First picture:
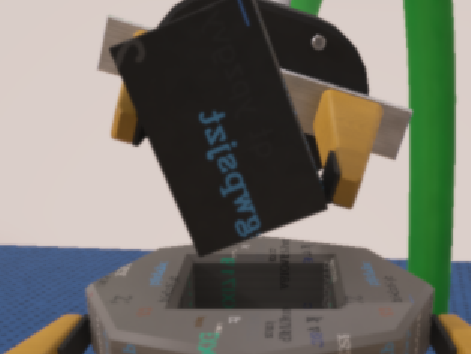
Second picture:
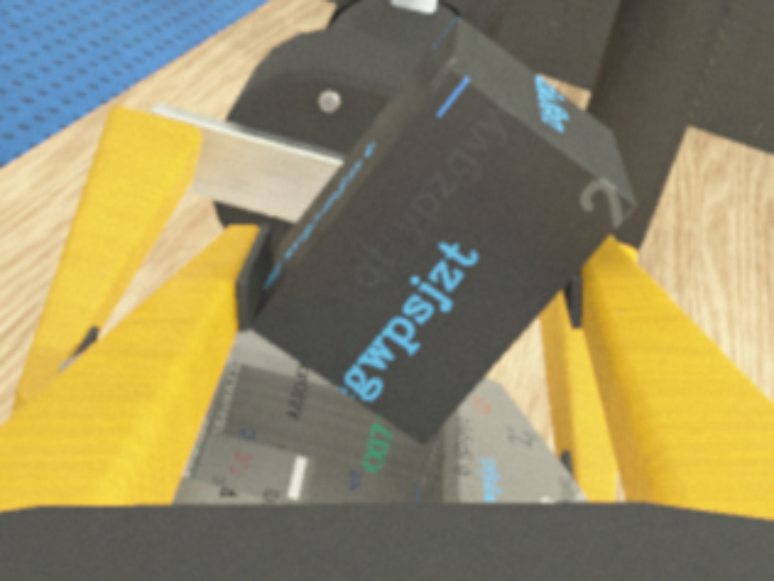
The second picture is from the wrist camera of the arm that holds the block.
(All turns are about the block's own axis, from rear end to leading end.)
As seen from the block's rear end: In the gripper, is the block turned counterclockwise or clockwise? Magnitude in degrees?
1.8° clockwise
